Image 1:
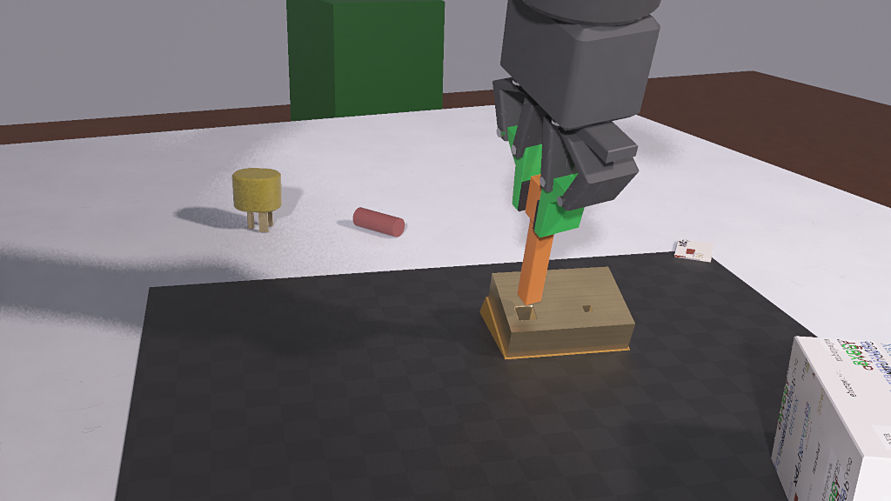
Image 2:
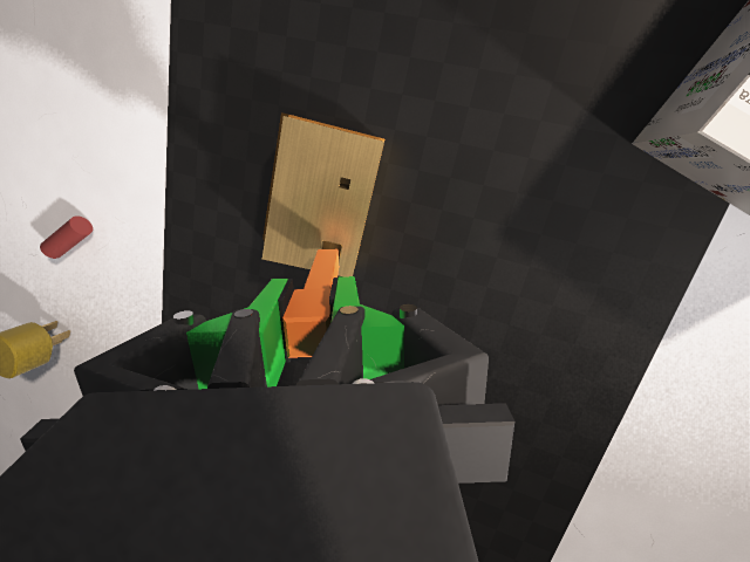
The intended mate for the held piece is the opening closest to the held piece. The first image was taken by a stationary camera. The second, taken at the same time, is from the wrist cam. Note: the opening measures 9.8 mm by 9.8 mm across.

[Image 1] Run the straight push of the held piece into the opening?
Not yet. Twist the held piece 14.8° clockwise, as seen from its back end. Then push it straight in.
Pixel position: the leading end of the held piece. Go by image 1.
(529, 297)
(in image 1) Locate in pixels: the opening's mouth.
(525, 312)
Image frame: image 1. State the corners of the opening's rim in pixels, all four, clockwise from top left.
(514, 306), (532, 305), (537, 318), (519, 319)
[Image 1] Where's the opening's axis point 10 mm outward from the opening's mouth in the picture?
(528, 298)
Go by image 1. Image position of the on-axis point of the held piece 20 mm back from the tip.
(534, 268)
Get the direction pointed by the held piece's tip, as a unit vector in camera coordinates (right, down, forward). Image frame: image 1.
[-0.07, 0.76, 0.65]
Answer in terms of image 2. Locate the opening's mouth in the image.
(330, 252)
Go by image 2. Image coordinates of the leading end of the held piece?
(328, 258)
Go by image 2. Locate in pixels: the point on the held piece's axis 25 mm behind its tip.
(323, 277)
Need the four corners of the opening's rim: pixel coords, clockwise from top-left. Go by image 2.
(322, 240), (341, 245), (337, 263), (318, 259)
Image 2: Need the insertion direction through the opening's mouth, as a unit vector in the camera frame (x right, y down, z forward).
[-0.03, -0.35, 0.94]
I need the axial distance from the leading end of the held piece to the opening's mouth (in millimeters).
11 mm
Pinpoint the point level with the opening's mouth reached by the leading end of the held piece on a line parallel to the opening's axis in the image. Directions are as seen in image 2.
(330, 252)
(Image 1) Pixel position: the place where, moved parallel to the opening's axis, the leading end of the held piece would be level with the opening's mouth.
(525, 312)
